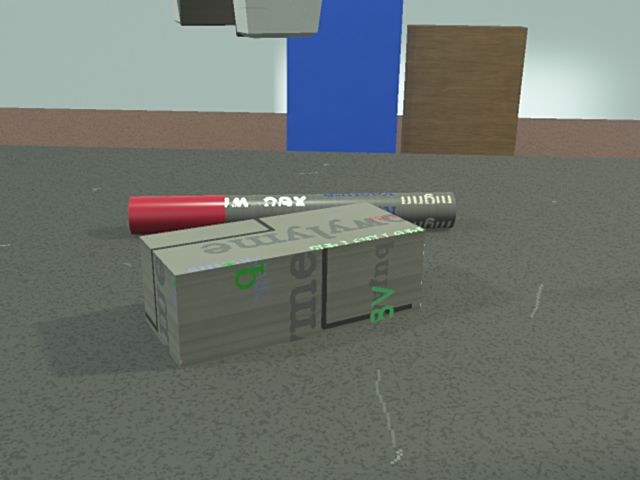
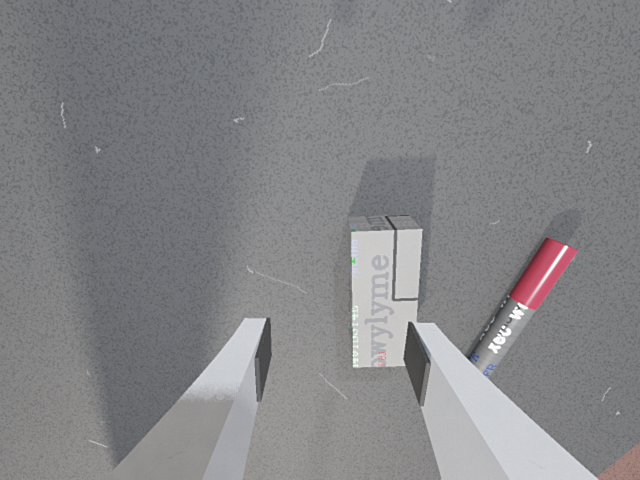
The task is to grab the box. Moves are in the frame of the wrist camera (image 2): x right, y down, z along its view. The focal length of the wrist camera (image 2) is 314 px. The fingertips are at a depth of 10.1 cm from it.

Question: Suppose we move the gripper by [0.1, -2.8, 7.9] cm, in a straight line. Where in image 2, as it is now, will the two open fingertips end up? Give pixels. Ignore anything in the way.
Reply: [294, 245] and [369, 247]

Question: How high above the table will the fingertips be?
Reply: 0.7 cm

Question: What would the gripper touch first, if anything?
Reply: The box
